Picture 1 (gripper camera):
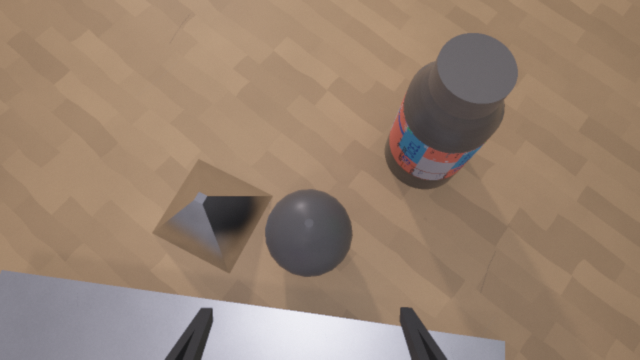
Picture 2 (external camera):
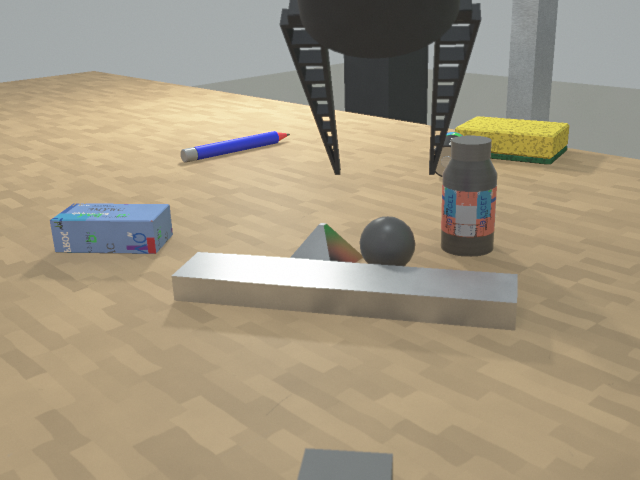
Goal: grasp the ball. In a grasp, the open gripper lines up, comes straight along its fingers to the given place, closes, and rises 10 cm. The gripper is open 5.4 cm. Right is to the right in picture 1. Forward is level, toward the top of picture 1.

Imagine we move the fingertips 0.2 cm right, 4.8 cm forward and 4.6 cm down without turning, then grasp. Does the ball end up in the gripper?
No

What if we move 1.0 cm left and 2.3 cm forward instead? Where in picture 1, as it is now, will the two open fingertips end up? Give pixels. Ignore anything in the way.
(185, 236) and (363, 236)

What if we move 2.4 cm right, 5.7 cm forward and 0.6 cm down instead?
(300, 140) and (458, 141)

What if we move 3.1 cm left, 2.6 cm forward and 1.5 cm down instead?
(133, 235) and (295, 235)

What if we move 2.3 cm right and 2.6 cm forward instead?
(293, 225) and (467, 225)
